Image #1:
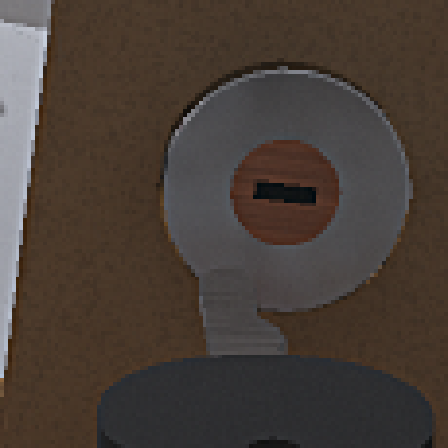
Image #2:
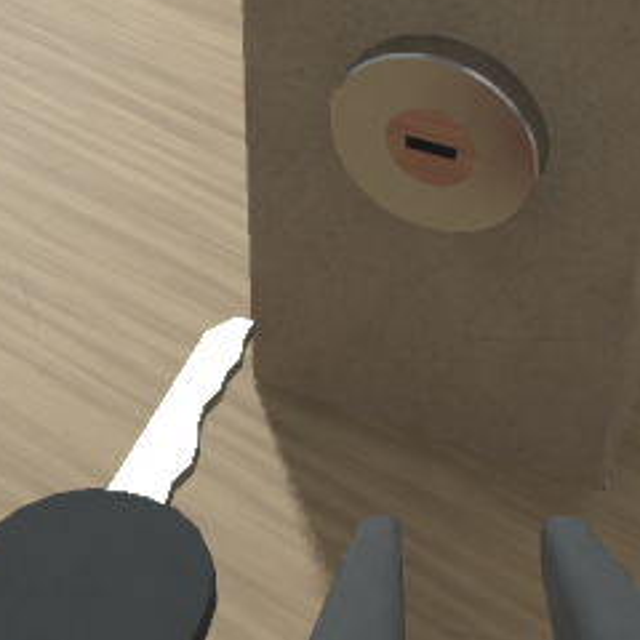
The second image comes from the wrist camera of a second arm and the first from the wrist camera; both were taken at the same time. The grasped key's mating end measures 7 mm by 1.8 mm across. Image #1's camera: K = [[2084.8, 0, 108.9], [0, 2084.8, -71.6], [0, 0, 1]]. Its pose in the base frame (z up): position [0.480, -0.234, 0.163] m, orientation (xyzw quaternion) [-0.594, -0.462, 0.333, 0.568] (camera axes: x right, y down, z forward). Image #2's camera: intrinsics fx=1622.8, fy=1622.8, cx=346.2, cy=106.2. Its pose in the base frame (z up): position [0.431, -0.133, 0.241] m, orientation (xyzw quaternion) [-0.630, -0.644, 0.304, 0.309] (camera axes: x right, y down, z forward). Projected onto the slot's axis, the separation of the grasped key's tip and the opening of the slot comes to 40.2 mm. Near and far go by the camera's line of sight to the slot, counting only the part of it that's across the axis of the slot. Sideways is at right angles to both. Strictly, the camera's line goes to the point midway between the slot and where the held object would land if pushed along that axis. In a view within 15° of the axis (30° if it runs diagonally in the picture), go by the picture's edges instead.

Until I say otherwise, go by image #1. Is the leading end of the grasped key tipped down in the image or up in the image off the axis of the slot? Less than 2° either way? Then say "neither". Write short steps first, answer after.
Leading end at [231, 274]
30 mm back along its center line: [254, 380]
If it were straight, that would be at [249, 379]
The difference has a component of 1.0 px down in the image
At about 11.3 px/mm, that's 1.0 / 11.3 = 0.1 mm
Its rear end leans asin(0.1 / 30) = 0° that way
Final answer: neither

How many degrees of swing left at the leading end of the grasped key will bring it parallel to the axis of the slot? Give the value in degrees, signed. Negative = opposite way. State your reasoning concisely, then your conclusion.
Leading end at [231, 274]
30 mm back along its center line: [254, 380]
If it were straight, that would be at [249, 379]
The difference has a component of 5.5 px right
At about 11.74 px/mm, that's 5.5 / 11.74 = 0.5 mm
Its rear end leans asin(0.5 / 30) = 1° that way, so its leading end points left
Final answer: -1

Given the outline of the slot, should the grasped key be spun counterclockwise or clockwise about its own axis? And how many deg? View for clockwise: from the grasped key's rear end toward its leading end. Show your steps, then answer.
Across its leading end, its midline runs from [221, 275] to [242, 274]
Matched to the slot, that would run from [221, 273] to [242, 276]
So it's rolled about 8° counterclockwise
Final answer: clockwise, 8°

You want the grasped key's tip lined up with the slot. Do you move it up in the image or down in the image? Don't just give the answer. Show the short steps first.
Leading end at [231, 274], slot at [285, 192]
Gap along the axis ≈ 40.2 mm
Pushed straight in, it lands at [215, 174]
Its miss has a component of 18.4 px up in the image
Scale that way ≈ 8.22 px/mm
Offset = 18.4 / 8.22 = 2.2 mm
Final answer: down
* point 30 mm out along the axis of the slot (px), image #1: [306, 266]
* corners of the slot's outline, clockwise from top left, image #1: [255, 180], [317, 188], [314, 205], [253, 197]
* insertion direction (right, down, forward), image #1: [0.01, -0.13, 0.99]
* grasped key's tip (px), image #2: [245, 325]
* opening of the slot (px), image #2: [430, 147]
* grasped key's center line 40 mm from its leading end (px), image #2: [80, 599]
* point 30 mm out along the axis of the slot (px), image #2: [346, 295]
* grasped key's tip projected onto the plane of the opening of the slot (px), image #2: [371, 125]
